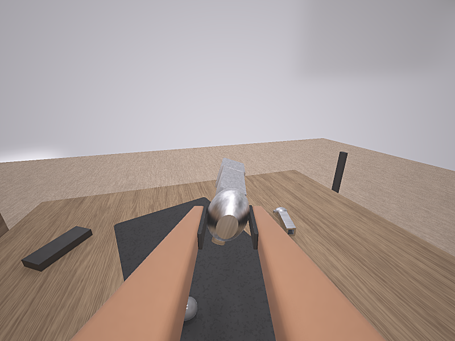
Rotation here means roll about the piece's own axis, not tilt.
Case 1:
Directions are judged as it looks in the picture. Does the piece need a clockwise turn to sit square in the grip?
no
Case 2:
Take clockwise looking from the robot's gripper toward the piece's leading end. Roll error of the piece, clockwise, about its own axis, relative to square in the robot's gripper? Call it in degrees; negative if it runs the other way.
18
